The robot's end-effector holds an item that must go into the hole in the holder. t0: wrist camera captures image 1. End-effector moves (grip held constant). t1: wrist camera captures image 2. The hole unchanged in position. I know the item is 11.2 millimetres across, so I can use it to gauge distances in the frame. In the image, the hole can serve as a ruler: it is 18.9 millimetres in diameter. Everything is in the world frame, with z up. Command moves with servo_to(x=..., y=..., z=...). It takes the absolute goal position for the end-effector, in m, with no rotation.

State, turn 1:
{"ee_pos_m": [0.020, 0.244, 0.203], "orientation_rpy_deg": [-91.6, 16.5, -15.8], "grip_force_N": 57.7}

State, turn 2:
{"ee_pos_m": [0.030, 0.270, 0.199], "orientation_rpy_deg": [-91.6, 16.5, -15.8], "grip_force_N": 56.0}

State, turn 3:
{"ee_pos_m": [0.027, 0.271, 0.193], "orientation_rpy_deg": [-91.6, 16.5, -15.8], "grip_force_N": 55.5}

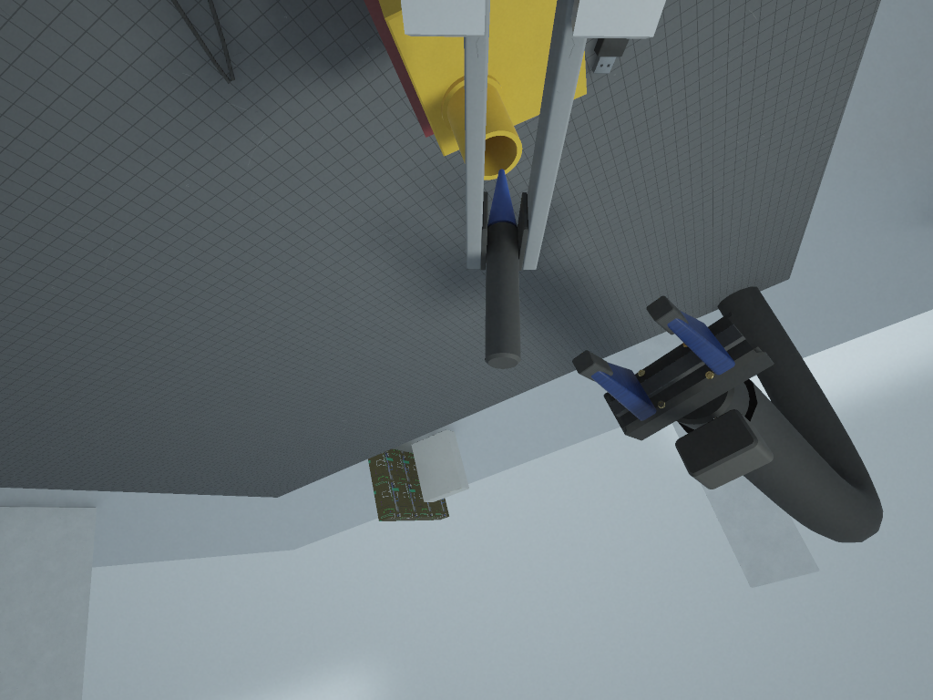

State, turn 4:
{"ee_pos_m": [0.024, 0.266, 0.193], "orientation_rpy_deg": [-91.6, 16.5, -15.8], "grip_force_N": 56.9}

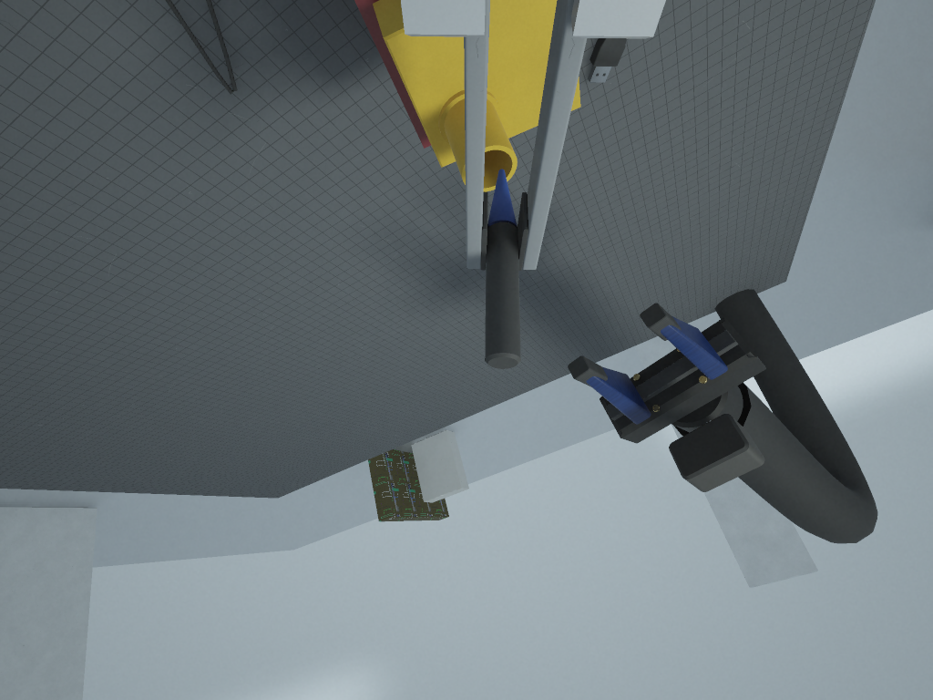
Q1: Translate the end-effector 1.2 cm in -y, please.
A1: servo_to(x=0.024, y=0.254, z=0.193)
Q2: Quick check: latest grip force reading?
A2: 56.9 N
